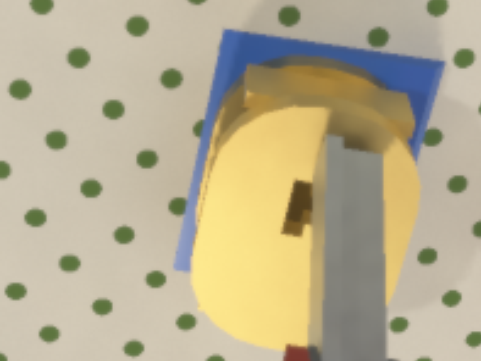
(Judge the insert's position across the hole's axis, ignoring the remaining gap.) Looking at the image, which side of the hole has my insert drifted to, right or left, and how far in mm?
Right, 6.4 mm
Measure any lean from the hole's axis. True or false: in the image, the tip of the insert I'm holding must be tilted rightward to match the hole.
False
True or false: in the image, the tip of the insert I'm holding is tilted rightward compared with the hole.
True
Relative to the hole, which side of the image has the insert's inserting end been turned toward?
Right
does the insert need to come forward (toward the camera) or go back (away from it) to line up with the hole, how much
back, 11.3 mm
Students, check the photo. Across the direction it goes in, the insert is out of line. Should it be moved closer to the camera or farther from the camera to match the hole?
Farther
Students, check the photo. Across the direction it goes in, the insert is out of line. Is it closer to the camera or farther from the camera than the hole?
Closer
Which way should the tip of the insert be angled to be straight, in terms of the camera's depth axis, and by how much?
Away from the camera, 23°
